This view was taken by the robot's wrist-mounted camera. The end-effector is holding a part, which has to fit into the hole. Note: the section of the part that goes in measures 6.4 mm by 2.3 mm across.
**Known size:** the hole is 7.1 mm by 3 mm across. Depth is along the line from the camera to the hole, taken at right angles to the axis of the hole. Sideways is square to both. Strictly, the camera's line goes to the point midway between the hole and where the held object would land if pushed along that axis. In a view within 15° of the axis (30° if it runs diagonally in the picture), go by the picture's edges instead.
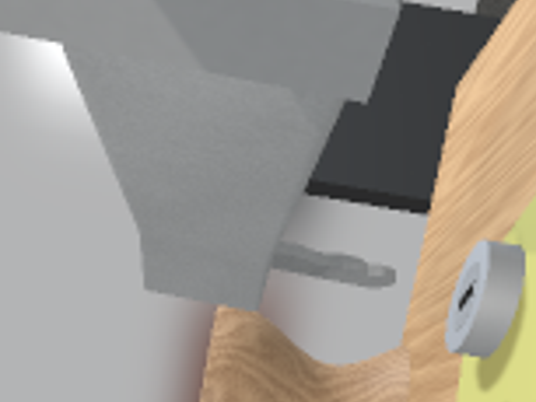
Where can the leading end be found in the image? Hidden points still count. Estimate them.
(393, 278)
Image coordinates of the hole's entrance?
(466, 297)
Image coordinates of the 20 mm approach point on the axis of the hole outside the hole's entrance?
(364, 279)
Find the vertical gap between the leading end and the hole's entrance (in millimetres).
14.9 mm
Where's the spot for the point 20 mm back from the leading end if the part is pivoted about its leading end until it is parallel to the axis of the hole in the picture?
(290, 260)
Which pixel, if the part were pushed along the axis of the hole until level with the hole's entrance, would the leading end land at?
(470, 291)
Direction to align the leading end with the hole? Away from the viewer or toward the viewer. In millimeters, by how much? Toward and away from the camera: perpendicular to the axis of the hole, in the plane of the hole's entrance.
Can't tell exactly from this view: probably between 7.0 mm toward and 4.0 mm away. A closer look or another angle would help.
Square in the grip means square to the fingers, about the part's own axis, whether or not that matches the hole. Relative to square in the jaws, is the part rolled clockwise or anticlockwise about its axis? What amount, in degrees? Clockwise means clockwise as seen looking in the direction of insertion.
Can't tell exactly from this view: somewhere between 15.0° clockwise and 29.0° anticlockwise. A closer look or another angle would help.
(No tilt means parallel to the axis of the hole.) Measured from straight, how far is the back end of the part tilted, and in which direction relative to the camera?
12.3°, toward the camera
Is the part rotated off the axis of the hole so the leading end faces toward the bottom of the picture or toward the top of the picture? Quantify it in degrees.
down, 1.6°
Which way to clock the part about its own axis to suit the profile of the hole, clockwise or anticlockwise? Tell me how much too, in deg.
Hard to tell from this view: somewhere between 18.0° clockwise and 26.0° anticlockwise. A closer look or another angle would help.
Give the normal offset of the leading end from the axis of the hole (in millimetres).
1.8 mm
